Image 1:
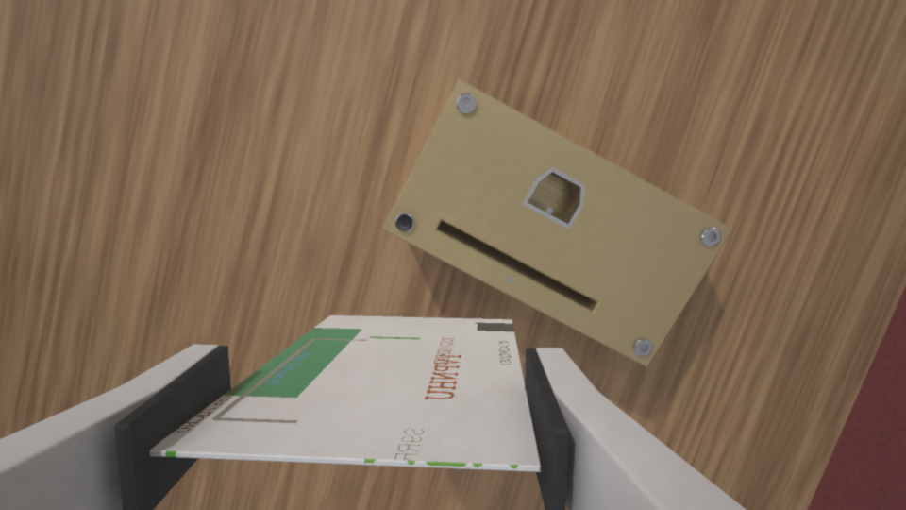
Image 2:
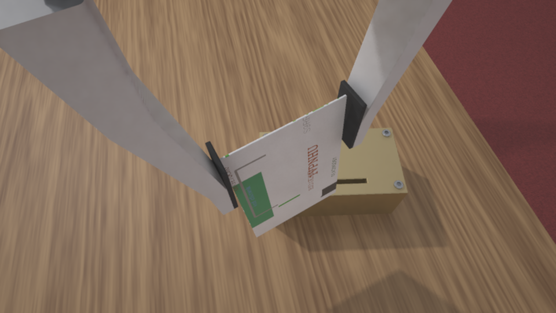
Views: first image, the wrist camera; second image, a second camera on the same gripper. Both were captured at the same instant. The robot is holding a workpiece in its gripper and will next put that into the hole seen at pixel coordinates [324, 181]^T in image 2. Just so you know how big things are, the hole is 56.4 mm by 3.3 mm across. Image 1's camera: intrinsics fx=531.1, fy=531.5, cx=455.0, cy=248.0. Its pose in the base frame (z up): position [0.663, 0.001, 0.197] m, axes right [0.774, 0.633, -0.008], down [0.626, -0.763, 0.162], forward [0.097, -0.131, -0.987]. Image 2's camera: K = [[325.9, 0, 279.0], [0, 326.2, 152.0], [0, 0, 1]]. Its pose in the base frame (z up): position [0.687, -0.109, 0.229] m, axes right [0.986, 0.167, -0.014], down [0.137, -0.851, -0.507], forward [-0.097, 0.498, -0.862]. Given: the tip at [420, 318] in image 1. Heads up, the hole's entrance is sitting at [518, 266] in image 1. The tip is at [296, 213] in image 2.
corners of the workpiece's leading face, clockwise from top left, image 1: [335, 315], [507, 319], [507, 322], [335, 318]
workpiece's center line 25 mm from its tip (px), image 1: [407, 341]
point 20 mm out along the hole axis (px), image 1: [525, 280]
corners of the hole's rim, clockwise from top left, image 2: [282, 181], [366, 178], [367, 182], [282, 185]
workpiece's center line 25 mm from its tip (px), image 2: [294, 195]
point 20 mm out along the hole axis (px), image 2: [328, 167]
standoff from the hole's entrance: 12.6 mm
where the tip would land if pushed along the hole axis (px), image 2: [296, 220]
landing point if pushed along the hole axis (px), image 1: [423, 307]
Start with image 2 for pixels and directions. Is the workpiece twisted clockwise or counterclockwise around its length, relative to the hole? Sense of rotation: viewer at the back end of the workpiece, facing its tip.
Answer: counterclockwise
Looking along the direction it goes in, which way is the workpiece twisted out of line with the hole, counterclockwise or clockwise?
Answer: It's twisted 27° counterclockwise out of line.
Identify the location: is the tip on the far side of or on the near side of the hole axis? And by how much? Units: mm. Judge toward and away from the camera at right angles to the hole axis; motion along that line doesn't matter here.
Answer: 30.0 mm to the near side
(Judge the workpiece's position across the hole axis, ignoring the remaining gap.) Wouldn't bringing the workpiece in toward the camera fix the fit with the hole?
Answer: No
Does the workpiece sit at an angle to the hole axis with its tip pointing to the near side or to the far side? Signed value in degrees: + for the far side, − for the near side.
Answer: -1
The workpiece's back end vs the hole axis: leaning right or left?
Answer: left
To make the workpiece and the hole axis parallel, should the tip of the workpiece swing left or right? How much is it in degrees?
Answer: 5° left
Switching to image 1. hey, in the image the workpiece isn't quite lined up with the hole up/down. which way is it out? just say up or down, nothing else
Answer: down
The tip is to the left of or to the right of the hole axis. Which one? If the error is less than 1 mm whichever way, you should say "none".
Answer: left
